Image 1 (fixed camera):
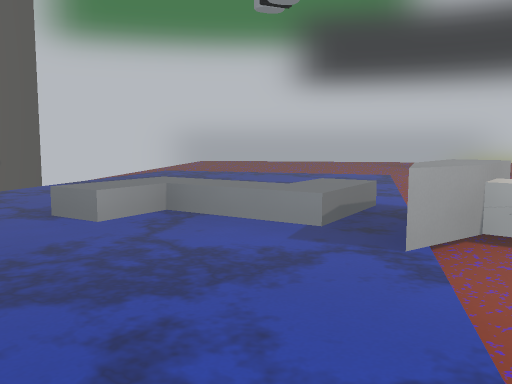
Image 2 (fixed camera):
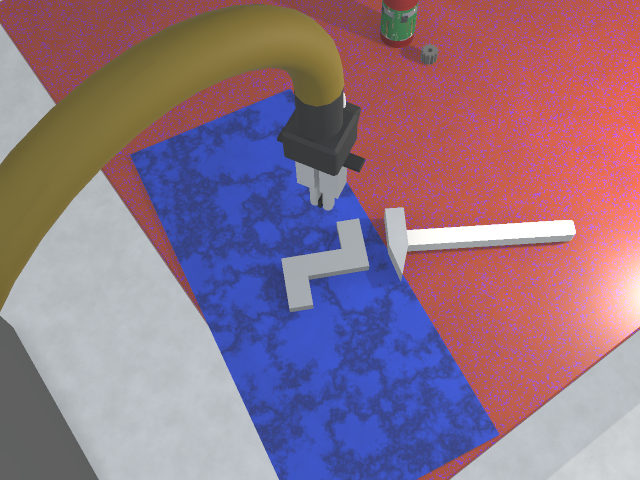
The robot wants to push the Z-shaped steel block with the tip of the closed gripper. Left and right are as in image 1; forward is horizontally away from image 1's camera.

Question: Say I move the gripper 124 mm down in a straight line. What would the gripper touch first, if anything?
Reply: The table
